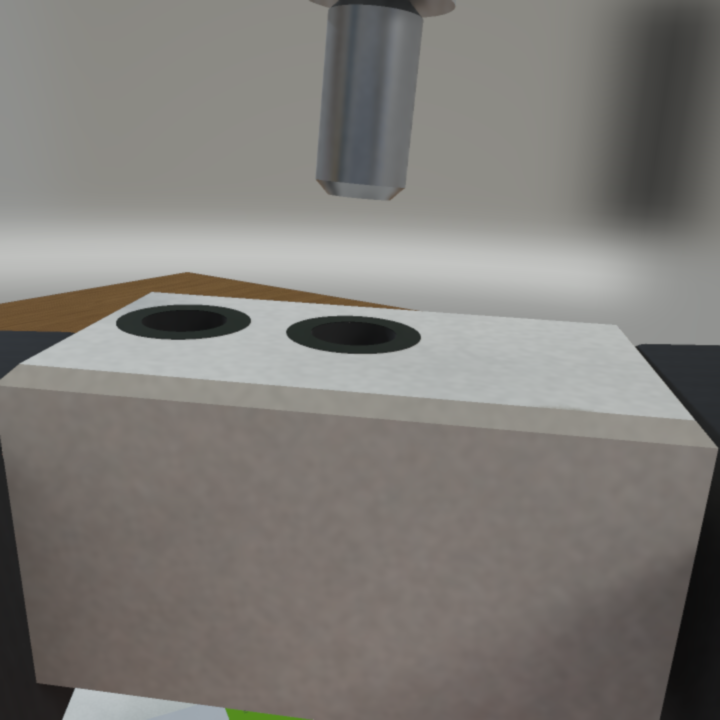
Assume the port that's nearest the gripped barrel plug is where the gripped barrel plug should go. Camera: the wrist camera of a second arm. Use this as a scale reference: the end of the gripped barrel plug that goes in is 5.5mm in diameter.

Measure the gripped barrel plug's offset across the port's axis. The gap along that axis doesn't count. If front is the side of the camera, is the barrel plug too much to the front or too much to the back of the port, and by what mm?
Too much to the front, 3.5 mm.

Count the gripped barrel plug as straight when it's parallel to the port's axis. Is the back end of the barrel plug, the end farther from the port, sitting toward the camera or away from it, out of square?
Away from it

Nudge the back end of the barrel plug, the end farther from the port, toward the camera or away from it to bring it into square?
Toward the camera

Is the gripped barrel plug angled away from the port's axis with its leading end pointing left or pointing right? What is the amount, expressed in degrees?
3 degrees left

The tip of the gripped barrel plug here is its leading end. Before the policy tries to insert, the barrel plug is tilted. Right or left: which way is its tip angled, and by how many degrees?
Left, 3 degrees
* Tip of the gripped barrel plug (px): (359, 197)
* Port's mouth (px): (353, 333)
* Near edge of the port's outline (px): (353, 346)
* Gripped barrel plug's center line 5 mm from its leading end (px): (367, 111)
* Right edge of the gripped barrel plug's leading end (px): (390, 200)
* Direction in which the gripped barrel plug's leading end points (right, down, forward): [-0.09, 0.96, 0.26]
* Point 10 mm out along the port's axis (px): (359, 187)
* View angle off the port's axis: 74 degrees
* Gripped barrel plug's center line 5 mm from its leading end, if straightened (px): (362, 110)
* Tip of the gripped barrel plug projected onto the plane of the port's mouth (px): (353, 348)
